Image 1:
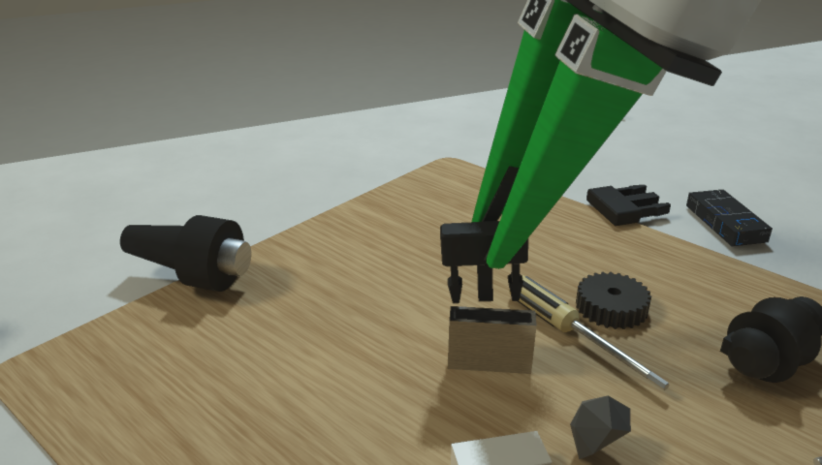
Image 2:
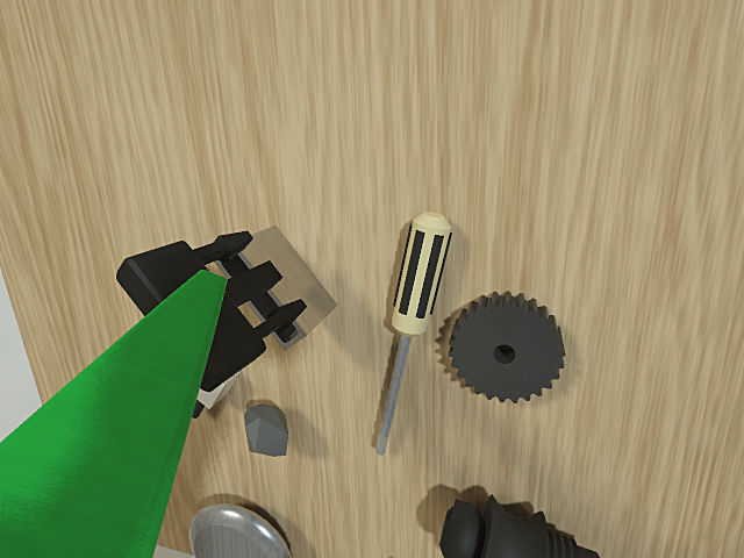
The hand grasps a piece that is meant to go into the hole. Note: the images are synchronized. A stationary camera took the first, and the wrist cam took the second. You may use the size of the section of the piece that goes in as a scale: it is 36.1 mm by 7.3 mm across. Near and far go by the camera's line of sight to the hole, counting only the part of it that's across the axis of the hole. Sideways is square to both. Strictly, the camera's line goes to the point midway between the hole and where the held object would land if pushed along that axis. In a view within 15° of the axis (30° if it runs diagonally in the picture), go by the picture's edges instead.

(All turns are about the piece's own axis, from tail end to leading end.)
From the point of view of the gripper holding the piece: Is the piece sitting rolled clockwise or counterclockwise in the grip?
Clockwise
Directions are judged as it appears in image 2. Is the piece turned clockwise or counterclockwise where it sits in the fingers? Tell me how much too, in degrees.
18° clockwise
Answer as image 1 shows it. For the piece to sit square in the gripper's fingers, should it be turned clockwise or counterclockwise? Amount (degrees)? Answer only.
18° counterclockwise
